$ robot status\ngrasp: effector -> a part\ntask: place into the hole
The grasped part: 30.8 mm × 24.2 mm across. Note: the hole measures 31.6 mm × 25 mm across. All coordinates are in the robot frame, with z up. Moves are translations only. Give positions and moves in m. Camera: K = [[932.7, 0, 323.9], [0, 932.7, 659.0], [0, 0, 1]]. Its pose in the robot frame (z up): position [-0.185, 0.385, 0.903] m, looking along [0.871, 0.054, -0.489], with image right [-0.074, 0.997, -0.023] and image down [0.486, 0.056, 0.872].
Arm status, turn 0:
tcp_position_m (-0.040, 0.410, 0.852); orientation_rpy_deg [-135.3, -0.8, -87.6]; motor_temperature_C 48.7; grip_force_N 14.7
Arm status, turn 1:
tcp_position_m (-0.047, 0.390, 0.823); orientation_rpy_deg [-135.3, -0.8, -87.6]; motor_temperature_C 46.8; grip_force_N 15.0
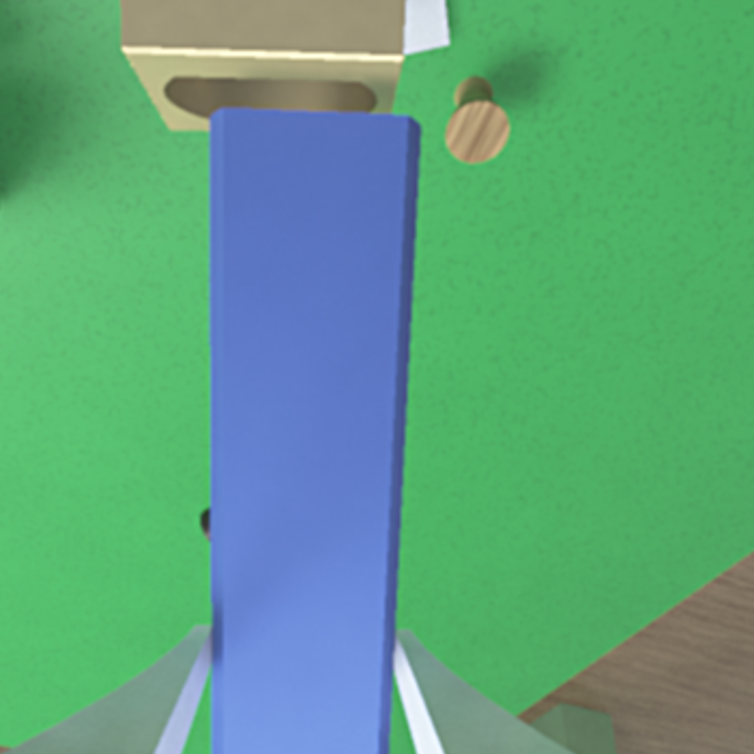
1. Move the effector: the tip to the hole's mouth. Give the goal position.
(-0.047, 0.383, 0.816)
